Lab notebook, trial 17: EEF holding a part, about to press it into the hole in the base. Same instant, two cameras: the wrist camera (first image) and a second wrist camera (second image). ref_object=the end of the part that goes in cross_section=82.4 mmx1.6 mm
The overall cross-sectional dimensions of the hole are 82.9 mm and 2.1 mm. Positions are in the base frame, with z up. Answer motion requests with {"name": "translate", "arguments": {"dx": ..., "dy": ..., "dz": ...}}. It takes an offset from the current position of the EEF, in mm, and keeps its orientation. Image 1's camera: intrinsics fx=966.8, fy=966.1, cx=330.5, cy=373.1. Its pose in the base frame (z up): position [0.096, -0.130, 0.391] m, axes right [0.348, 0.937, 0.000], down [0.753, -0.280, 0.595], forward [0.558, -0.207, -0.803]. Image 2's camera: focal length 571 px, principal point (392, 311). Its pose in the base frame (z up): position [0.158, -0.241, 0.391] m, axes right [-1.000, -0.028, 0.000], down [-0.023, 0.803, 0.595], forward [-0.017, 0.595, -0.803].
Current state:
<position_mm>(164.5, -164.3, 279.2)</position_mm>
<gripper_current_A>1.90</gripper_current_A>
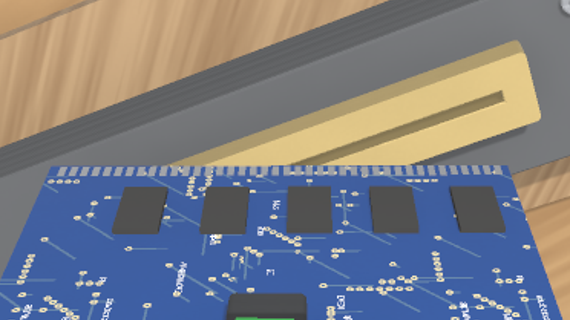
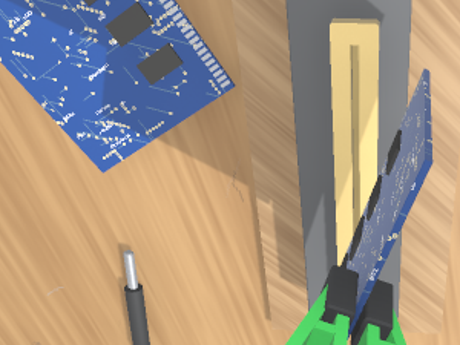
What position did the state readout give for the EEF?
(164.5, -164.3, 279.2)

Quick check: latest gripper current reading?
1.90 A

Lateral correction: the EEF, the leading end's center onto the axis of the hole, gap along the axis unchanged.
{"name": "translate", "arguments": {"dx": 5.5, "dy": 0.2, "dz": 0.0}}
